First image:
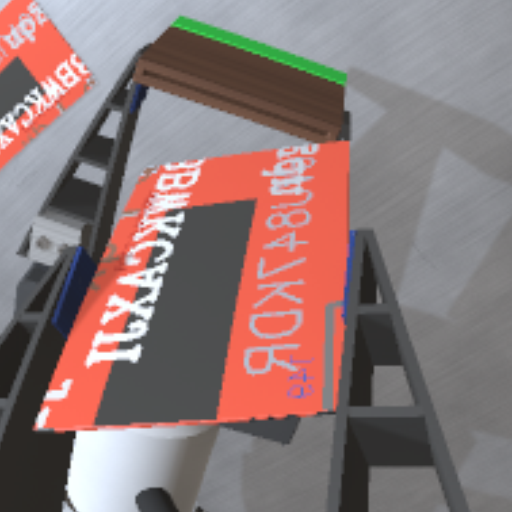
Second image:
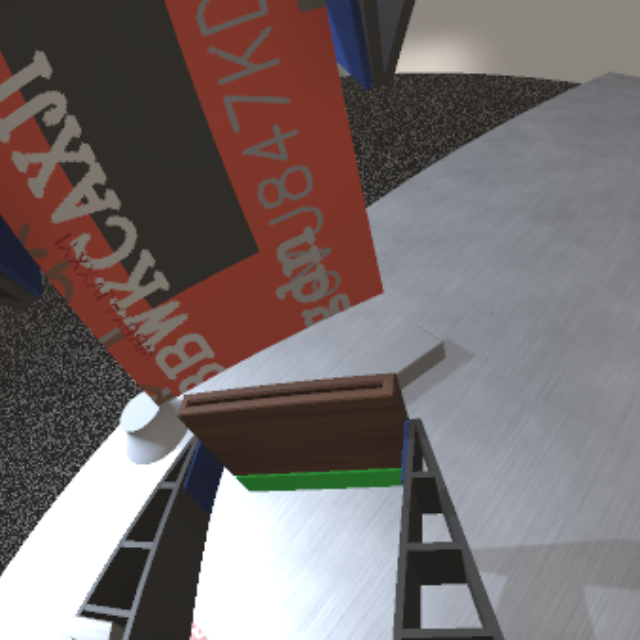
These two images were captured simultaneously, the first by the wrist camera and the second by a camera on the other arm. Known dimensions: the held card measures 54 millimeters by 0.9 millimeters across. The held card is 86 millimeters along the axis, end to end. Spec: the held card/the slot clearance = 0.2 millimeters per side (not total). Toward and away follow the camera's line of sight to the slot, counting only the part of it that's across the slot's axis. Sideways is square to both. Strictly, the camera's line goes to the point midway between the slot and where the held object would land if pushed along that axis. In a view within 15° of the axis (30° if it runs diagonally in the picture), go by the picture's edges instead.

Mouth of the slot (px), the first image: (235, 104)
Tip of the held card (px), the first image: (243, 154)
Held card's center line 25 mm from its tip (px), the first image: (229, 208)
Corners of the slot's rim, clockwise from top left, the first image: (148, 72), (324, 132), (323, 136), (147, 76)
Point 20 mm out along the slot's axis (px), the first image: (222, 133)
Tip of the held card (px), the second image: (268, 346)
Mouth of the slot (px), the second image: (276, 393)
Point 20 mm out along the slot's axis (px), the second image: (244, 340)
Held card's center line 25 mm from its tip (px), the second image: (222, 257)
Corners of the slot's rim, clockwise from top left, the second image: (191, 401), (378, 382), (378, 386), (190, 405)
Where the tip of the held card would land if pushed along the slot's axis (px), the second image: (300, 402)
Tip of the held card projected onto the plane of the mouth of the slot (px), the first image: (255, 122)
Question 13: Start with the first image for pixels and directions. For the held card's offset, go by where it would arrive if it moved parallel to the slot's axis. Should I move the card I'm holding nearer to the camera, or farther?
I should move it nearer.
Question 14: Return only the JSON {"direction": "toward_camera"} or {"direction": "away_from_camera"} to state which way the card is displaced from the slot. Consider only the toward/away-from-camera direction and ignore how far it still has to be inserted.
{"direction": "away_from_camera"}
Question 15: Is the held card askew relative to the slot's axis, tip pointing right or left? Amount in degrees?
2° left
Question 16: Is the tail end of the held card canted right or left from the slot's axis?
Right
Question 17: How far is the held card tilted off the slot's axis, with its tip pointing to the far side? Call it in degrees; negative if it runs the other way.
-2
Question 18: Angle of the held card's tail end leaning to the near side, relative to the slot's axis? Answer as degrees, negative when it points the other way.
-2
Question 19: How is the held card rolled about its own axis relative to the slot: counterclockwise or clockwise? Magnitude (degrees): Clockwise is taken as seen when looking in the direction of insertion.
29° counterclockwise
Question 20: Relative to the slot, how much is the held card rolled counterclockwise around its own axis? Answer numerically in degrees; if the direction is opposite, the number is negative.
29
